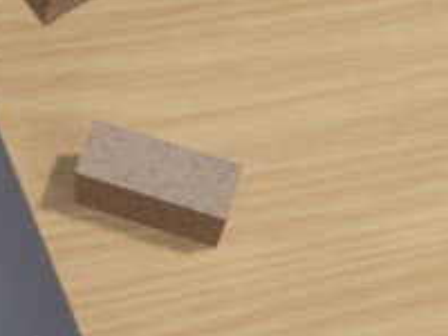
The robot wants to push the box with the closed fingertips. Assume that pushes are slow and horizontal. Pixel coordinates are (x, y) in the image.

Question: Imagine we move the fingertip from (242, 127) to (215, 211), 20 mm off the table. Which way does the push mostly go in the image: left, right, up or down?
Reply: down

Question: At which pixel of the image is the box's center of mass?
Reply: (156, 184)

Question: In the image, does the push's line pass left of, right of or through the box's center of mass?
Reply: Right of it

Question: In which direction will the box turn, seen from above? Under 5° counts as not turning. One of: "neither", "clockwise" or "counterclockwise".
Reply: clockwise
